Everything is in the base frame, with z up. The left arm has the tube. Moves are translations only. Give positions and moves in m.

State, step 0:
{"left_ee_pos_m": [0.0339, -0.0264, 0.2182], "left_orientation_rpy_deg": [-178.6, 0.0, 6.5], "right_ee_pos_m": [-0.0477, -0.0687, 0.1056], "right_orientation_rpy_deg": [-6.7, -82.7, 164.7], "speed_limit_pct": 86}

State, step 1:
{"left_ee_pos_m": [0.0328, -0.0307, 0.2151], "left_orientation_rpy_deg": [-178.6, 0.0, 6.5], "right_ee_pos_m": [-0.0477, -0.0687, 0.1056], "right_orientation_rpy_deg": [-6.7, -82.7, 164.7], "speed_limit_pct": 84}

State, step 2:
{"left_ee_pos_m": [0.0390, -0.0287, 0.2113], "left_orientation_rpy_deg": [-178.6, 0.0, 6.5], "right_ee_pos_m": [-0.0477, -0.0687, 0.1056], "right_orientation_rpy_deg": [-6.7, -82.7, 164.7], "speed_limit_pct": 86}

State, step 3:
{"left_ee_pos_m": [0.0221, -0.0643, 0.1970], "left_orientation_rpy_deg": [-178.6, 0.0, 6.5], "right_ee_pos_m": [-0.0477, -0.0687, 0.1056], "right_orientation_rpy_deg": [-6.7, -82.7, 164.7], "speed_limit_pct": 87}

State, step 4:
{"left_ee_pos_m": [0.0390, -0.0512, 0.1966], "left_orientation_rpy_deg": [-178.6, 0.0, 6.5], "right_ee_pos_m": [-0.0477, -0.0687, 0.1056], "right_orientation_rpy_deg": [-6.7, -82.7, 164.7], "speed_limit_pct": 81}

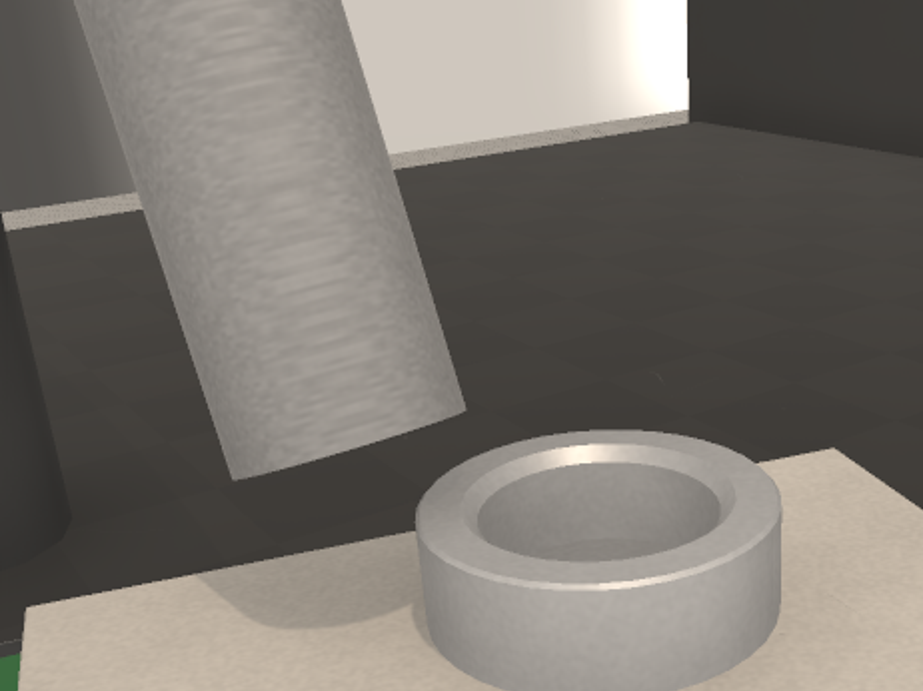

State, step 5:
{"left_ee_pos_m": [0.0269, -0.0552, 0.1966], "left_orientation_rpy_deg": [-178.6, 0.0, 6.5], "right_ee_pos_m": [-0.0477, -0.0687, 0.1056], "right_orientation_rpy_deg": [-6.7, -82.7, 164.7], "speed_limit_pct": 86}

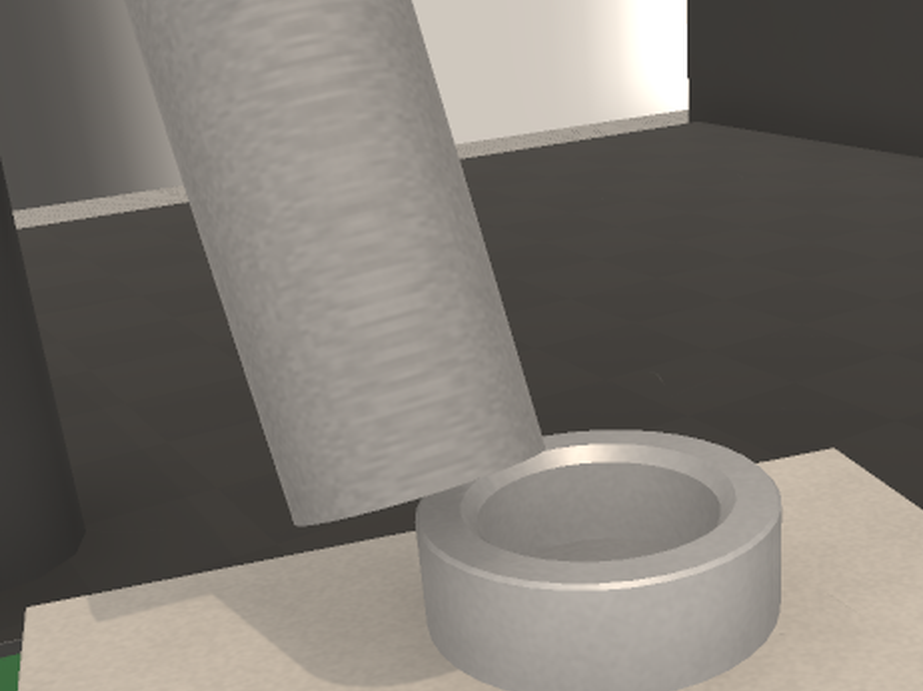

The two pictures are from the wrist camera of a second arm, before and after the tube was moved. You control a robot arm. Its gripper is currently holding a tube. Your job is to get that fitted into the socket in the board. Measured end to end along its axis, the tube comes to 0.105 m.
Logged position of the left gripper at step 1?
[0.0328, -0.0307, 0.2151]
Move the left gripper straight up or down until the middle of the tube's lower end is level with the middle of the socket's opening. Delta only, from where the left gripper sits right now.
[0.0000, 0.0000, -0.0049]
